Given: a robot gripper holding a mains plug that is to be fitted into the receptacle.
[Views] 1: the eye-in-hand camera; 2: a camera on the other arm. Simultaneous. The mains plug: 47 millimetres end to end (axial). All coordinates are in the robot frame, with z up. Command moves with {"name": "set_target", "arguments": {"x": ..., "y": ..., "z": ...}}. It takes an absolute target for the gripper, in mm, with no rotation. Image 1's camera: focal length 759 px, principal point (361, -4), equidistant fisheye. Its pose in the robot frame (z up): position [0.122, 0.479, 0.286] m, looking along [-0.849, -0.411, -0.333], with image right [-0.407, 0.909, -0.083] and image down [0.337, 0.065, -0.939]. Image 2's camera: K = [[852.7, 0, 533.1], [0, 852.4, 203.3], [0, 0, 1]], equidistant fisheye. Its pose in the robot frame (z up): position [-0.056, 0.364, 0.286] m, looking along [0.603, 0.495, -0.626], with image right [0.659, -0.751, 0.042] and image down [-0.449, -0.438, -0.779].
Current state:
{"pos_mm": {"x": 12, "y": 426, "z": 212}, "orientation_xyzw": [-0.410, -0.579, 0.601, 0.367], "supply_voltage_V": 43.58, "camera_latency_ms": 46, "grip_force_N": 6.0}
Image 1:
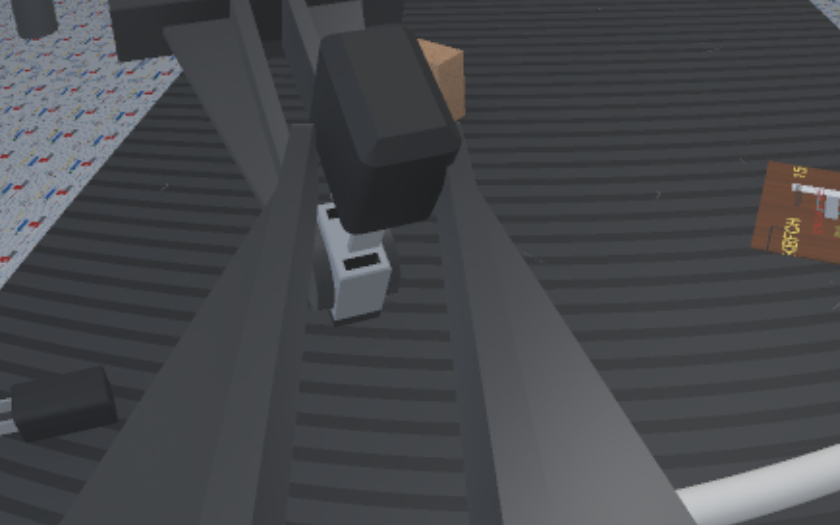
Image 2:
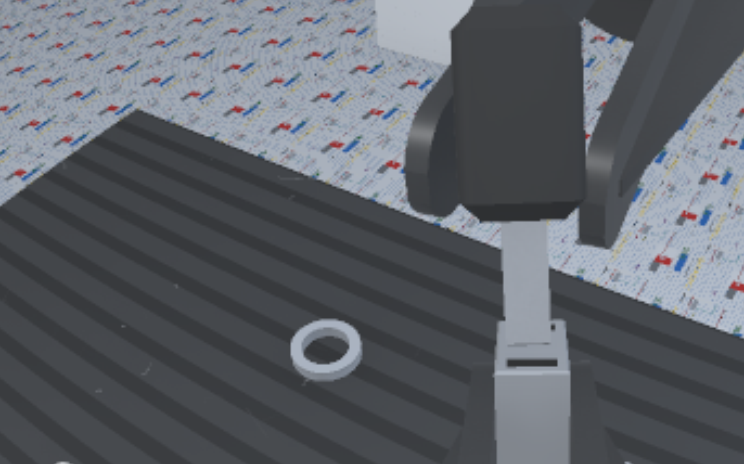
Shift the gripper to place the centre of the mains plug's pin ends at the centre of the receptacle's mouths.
{"name": "set_target", "arguments": {"x": 13, "y": 426, "z": 208}}
